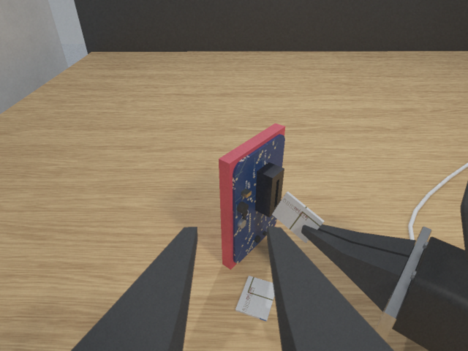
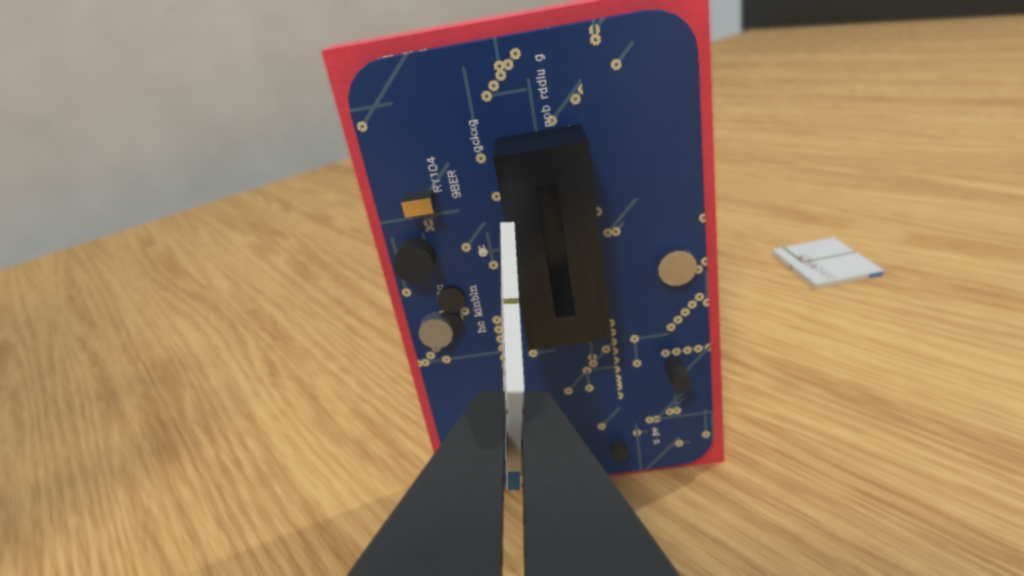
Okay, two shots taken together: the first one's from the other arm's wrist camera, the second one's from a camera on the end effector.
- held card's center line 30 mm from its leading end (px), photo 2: (514, 433)

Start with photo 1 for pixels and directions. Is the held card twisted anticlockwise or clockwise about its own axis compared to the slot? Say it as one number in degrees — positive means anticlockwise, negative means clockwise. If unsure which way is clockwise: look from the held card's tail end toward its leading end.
-10
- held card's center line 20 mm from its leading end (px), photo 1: (301, 221)
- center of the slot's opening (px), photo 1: (276, 193)
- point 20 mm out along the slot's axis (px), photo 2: (564, 306)
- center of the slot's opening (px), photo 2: (556, 253)

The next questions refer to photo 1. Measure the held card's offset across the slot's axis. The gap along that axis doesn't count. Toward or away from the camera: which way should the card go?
Away from the camera

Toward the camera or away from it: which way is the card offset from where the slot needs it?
Toward

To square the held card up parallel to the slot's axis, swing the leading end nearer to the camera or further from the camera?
further

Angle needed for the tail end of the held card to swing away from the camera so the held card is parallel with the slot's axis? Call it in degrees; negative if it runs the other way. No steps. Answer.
-12
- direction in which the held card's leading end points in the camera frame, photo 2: [-0.04, -0.70, 0.71]
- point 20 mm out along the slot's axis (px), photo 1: (300, 204)

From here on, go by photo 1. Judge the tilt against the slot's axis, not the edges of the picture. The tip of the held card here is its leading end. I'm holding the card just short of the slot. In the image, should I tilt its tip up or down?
Down

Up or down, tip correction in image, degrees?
Down 15°
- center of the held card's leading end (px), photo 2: (507, 277)
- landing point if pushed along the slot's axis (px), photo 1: (270, 198)
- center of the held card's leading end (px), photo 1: (279, 203)
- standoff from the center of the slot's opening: 7.9 mm
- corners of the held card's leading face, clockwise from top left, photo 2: (500, 221), (514, 221), (513, 325), (501, 325)
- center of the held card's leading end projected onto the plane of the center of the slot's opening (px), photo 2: (507, 258)

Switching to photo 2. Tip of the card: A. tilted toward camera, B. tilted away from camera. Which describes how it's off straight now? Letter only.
A

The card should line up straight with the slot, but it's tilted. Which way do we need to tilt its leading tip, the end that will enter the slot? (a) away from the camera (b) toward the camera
a
